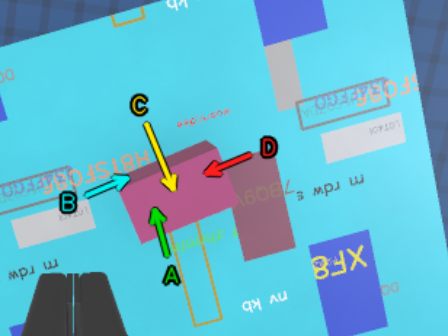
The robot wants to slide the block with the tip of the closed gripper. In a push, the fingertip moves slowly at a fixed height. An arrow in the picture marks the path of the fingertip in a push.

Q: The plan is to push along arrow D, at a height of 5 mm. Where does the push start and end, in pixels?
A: From (249, 155) to (207, 173)

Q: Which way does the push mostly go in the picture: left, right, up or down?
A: left

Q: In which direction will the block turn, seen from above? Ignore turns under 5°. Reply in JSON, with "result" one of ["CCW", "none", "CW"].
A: {"result": "none"}
